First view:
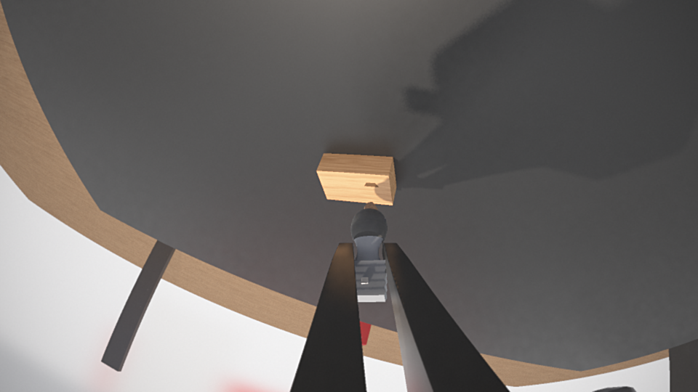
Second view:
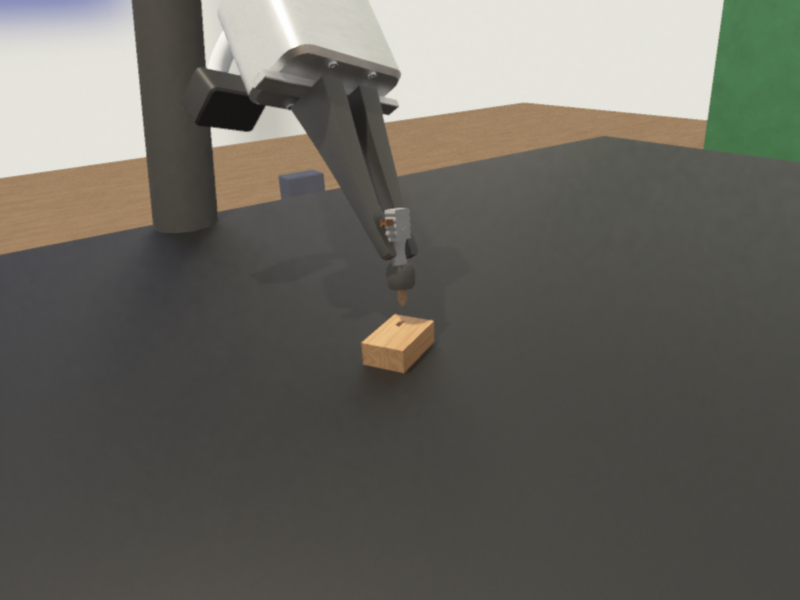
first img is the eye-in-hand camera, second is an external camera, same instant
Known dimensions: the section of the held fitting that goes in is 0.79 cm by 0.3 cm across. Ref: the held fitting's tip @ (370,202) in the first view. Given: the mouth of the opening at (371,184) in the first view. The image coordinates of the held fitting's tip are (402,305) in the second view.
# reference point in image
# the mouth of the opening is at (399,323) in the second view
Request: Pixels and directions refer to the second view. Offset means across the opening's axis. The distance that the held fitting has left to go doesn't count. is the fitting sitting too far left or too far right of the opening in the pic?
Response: too far right
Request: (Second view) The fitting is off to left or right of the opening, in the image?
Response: Right
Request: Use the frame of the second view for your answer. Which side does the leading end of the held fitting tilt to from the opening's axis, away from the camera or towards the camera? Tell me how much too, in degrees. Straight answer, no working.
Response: towards, 12 degrees
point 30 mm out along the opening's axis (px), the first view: (358,231)
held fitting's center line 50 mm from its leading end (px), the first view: (365,287)
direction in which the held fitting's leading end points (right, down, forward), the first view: [0.08, -0.72, 0.69]
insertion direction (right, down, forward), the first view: [0.25, -0.78, 0.57]
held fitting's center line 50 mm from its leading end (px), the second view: (397,218)
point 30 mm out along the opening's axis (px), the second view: (397,275)
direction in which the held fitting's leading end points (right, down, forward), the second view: [0.05, 0.98, 0.19]
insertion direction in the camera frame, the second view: [0.05, 0.92, 0.40]
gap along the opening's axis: 11 mm
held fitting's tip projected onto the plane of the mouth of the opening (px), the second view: (403,322)
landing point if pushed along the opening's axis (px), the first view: (374,186)
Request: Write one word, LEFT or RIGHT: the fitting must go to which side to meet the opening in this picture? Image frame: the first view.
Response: LEFT
